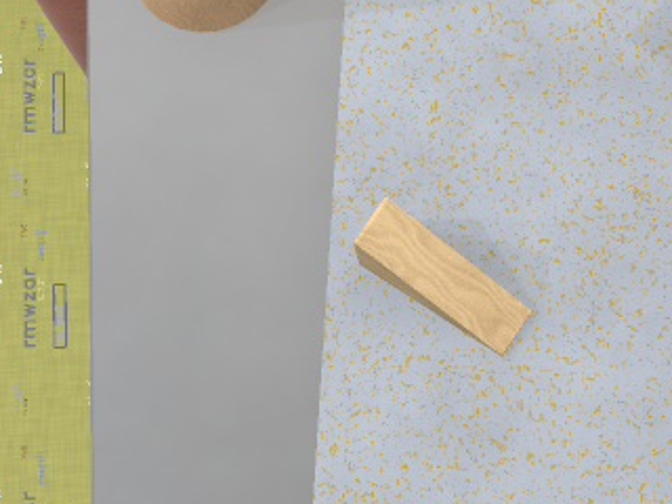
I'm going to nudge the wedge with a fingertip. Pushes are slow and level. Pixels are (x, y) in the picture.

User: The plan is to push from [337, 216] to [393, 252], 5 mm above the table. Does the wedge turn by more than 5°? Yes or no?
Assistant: No

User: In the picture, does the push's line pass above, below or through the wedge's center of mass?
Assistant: Through it

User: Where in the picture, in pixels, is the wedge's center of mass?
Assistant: [424, 268]

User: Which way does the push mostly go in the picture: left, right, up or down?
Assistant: right
